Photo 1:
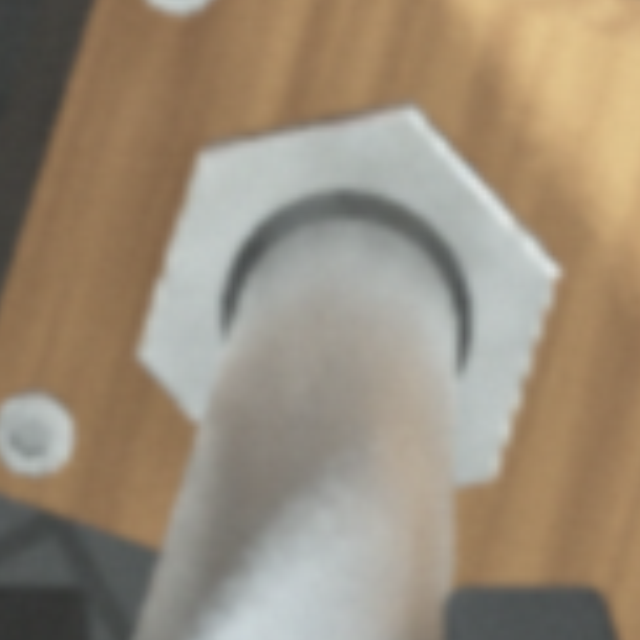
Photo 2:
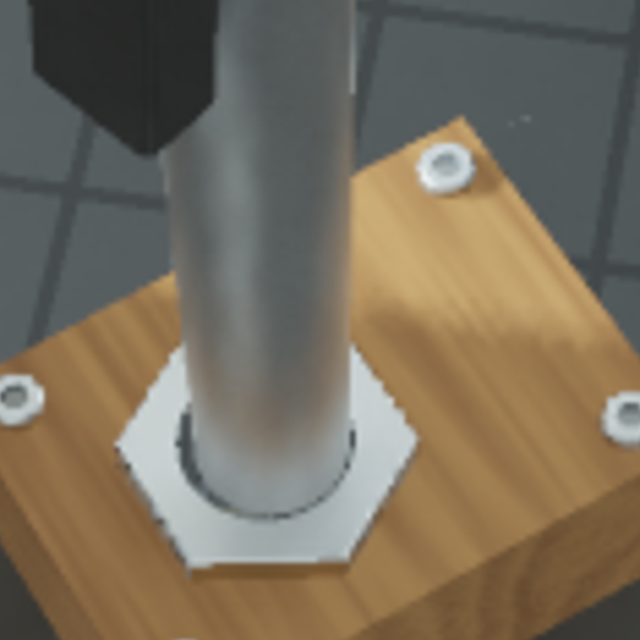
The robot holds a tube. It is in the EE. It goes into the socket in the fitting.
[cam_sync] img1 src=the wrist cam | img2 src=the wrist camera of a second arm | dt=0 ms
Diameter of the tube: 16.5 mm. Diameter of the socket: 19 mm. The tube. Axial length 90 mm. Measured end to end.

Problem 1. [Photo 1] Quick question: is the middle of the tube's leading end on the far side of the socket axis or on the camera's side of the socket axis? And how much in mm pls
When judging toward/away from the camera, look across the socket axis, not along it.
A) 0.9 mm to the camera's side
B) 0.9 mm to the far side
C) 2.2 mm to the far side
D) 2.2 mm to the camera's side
B
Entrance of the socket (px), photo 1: [346, 317]
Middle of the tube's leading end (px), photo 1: [346, 329]
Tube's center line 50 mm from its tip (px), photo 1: [304, 588]
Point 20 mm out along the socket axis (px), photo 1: [332, 402]
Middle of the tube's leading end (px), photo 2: [271, 444]
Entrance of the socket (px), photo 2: [265, 440]
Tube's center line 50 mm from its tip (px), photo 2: [256, 130]
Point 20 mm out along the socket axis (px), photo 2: [259, 331]
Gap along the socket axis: 0.2 mm
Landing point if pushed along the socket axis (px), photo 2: [271, 445]
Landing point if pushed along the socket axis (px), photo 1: [346, 329]
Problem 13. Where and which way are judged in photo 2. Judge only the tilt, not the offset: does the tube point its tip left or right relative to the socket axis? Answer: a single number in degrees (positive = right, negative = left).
0
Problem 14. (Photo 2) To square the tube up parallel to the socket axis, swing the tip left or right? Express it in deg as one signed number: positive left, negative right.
0
